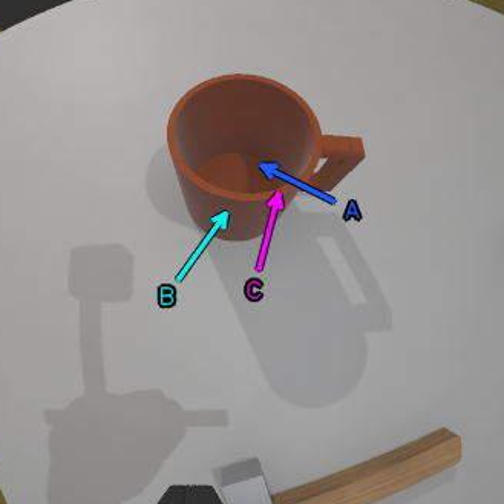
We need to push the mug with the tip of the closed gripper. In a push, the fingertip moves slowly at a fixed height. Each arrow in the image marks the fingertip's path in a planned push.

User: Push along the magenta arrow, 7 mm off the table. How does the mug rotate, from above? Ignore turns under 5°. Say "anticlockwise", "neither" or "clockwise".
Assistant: anticlockwise
